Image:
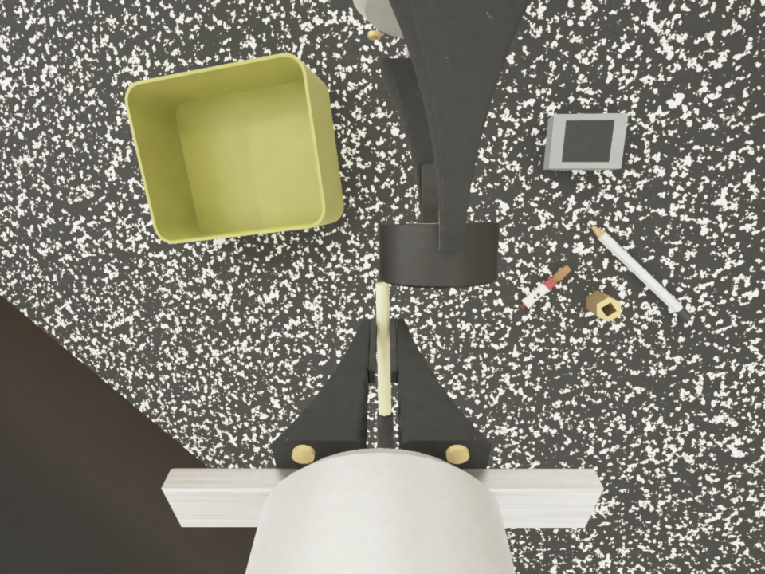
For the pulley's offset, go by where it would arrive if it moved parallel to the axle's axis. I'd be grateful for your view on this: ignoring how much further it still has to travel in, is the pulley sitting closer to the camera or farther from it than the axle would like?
closer
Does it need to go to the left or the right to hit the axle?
left
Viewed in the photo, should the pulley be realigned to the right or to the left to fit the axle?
Left
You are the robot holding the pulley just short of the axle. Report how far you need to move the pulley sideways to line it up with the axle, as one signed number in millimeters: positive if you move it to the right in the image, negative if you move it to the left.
-20.9 mm
